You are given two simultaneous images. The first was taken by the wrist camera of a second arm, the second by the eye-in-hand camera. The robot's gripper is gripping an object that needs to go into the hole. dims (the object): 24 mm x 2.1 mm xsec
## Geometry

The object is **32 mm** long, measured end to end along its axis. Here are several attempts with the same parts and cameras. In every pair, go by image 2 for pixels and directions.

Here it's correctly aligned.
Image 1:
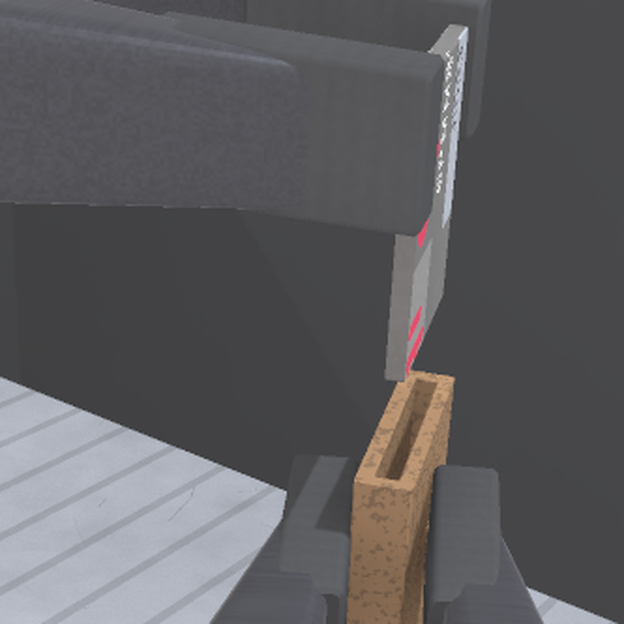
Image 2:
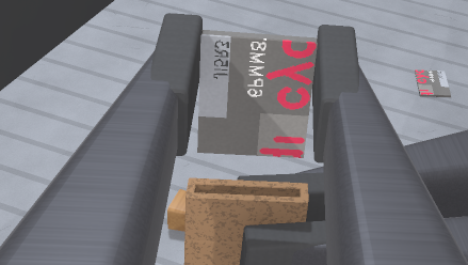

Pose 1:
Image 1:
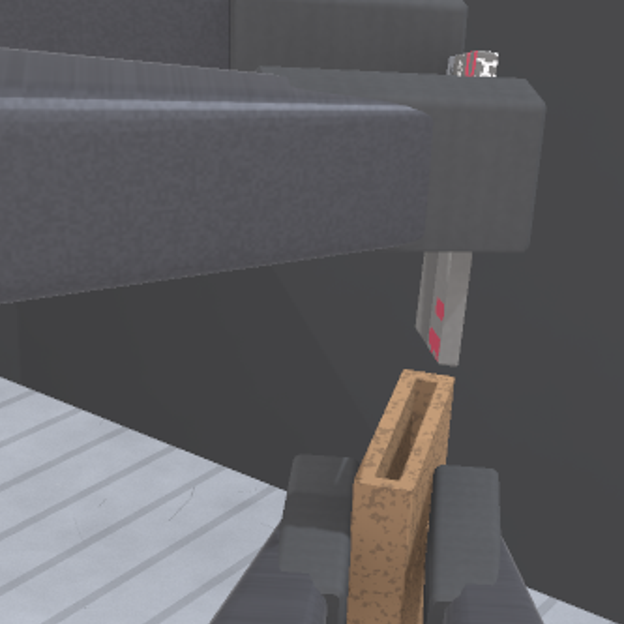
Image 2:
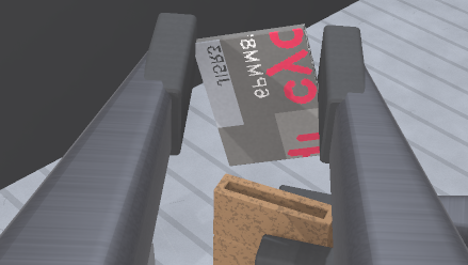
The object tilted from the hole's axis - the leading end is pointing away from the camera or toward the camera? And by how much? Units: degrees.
5.5° toward

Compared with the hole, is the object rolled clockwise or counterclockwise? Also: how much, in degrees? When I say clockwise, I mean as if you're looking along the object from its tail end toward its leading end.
14.6° counterclockwise

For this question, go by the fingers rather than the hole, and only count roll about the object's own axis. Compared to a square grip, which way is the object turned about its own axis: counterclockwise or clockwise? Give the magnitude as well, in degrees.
7.8° clockwise
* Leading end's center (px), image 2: (281, 157)
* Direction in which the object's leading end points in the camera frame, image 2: [0.17, 0.89, 0.43]
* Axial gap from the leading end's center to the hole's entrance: 11 mm

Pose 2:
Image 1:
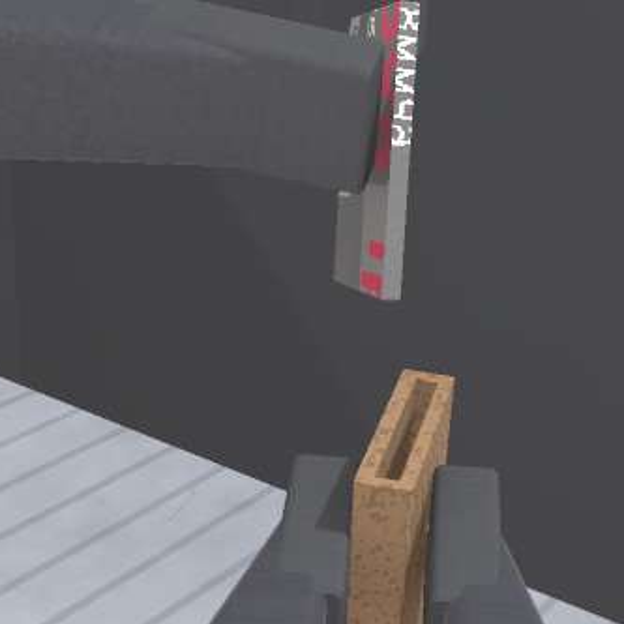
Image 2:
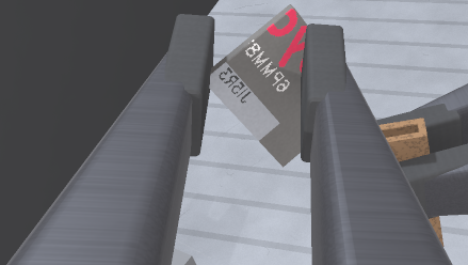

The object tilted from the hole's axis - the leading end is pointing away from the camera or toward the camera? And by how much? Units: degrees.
1.9° away

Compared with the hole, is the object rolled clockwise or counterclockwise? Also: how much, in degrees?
25.0° counterclockwise

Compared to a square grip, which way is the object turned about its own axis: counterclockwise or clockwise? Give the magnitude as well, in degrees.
27.7° counterclockwise
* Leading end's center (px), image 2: (322, 131)
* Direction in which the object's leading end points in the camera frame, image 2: [0.45, 0.67, 0.59]
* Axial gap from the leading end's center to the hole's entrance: 12 mm

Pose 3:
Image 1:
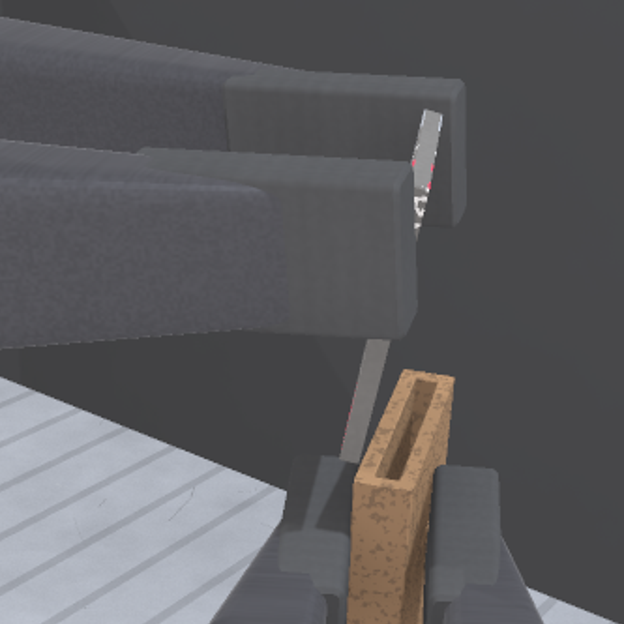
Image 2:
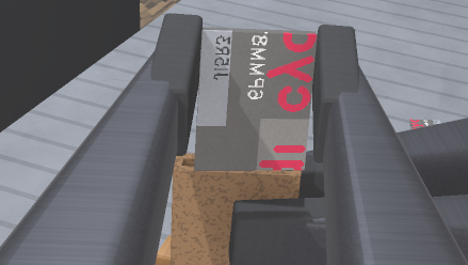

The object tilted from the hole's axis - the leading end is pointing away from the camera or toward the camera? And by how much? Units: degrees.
9.1° toward

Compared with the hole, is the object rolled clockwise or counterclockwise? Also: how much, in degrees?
6.7° counterclockwise

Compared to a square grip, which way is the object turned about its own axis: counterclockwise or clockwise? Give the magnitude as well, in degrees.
6.7° counterclockwise
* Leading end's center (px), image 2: (249, 168)
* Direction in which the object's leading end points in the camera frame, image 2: [-0.11, 0.96, 0.27]
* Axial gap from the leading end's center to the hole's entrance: 3 mm

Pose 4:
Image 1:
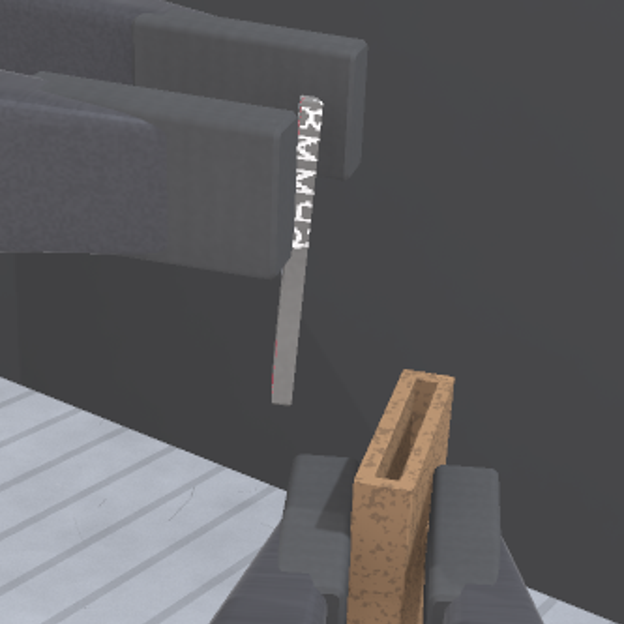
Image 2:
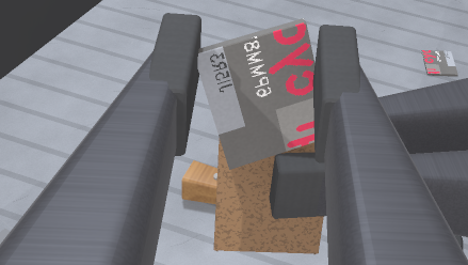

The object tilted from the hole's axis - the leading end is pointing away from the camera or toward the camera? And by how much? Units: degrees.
0.8° away

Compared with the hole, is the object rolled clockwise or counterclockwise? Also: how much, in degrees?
14.1° counterclockwise

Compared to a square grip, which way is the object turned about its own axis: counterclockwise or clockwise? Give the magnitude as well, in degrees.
14.1° counterclockwise
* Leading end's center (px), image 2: (279, 151)
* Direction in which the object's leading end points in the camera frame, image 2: [0.13, 0.84, 0.53]
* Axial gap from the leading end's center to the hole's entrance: 3 mm

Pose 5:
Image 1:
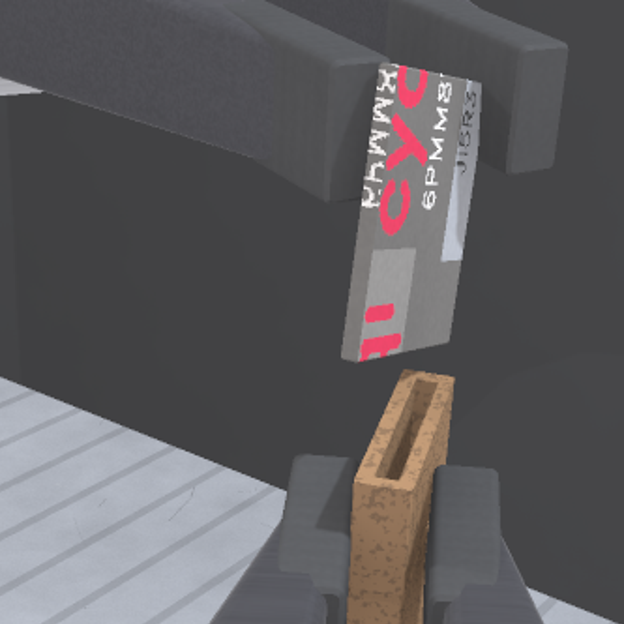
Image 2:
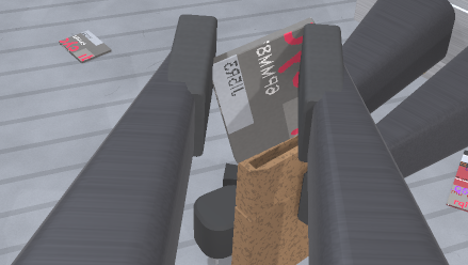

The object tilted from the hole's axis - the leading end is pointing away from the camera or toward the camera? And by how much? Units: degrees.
10.9° away

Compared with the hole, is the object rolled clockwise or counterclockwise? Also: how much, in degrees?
17.3° clockwise

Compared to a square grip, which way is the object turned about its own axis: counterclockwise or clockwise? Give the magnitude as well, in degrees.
26.4° counterclockwise
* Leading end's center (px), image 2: (283, 138)
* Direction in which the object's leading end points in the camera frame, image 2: [0.07, 0.74, 0.67]
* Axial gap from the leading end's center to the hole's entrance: 6 mm
